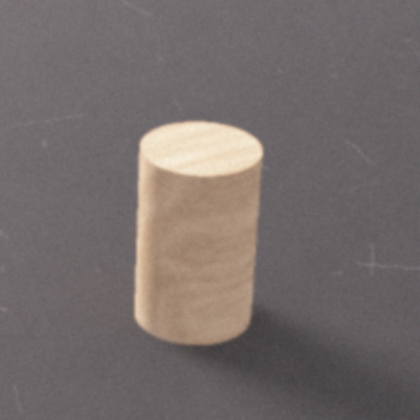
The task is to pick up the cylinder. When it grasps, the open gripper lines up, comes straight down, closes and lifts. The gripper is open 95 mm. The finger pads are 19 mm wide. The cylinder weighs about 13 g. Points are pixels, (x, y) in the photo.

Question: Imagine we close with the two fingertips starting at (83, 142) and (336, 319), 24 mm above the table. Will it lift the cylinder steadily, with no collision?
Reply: Yes.
